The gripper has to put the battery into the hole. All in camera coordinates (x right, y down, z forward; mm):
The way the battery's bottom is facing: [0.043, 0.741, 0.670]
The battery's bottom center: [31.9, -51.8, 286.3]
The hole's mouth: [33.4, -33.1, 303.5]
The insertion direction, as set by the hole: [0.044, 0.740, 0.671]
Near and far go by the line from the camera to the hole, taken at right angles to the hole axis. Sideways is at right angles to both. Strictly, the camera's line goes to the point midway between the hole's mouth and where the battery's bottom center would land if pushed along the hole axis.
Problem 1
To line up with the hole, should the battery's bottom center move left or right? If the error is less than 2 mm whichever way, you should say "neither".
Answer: neither
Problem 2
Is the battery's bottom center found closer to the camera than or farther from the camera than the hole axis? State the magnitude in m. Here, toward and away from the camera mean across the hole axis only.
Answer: 0.000 m
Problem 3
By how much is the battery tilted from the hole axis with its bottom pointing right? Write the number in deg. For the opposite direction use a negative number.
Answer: 0
